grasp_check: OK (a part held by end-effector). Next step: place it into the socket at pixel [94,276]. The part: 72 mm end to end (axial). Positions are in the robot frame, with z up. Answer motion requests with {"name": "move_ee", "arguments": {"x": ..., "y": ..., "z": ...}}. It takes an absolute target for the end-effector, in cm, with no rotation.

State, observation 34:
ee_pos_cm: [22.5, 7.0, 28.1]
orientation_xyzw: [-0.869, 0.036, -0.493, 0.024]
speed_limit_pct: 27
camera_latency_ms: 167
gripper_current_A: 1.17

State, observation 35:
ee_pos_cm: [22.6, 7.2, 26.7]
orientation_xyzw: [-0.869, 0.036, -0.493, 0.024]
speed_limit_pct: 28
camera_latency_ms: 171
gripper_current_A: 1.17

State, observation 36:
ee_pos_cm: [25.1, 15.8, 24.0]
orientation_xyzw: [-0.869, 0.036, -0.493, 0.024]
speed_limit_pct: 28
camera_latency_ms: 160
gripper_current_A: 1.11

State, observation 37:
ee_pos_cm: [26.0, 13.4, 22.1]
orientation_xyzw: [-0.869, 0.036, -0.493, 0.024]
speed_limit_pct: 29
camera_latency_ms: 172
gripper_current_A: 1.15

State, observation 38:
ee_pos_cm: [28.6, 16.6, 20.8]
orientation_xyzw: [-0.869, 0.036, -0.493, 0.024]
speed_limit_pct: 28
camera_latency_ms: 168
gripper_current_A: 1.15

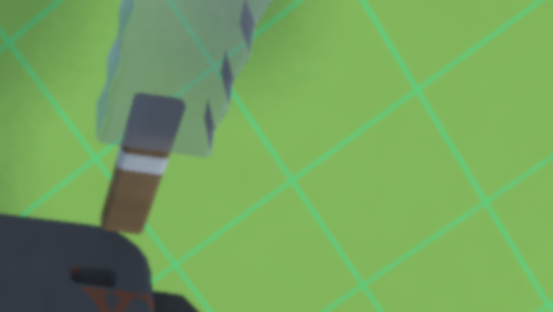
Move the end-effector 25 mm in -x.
{"name": "move_ee", "arguments": {"x": 26.1, "y": 16.6, "z": 20.8}}
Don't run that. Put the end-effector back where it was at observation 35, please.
{"name": "move_ee", "arguments": {"x": 22.6, "y": 7.2, "z": 26.7}}
